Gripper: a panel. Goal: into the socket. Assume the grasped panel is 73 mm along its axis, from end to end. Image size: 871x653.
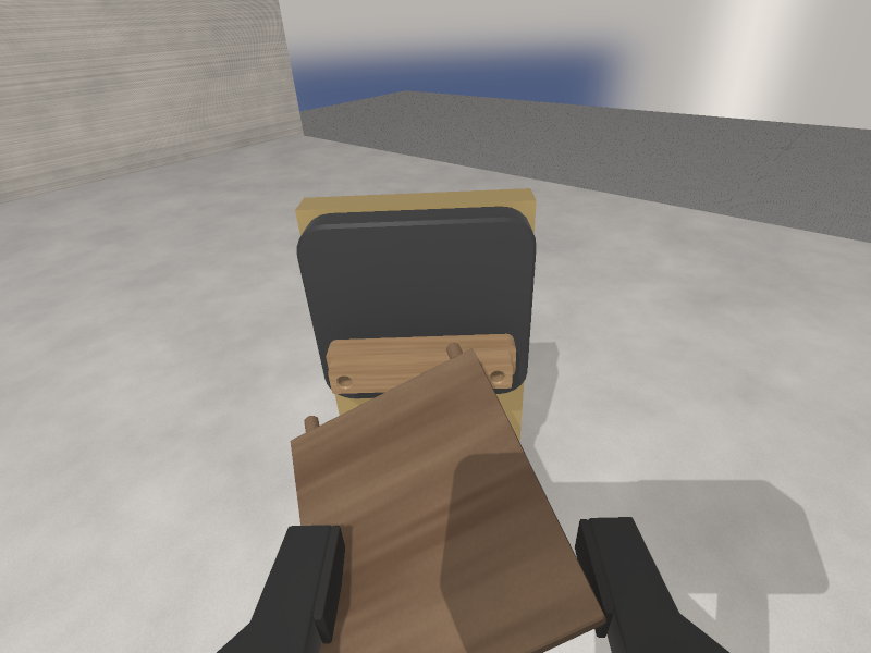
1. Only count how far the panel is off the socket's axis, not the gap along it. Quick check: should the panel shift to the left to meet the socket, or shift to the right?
It should shift to the right.
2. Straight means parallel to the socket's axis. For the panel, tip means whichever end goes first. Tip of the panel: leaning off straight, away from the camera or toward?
Toward
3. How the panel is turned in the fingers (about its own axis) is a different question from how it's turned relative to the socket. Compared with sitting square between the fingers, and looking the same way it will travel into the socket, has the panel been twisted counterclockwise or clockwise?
counterclockwise
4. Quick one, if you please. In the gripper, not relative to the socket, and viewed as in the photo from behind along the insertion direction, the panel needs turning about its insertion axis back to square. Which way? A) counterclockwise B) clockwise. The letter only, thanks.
B
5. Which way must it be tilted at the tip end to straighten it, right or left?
right
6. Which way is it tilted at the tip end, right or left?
left
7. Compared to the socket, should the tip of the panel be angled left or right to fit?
Right.
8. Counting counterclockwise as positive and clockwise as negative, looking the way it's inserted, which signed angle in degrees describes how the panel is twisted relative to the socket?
21°
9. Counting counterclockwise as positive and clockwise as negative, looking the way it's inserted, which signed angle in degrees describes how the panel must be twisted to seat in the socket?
-21°
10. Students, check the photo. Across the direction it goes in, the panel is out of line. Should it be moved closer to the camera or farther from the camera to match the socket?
Farther
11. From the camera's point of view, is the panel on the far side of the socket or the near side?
The near side
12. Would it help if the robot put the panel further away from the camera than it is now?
Yes
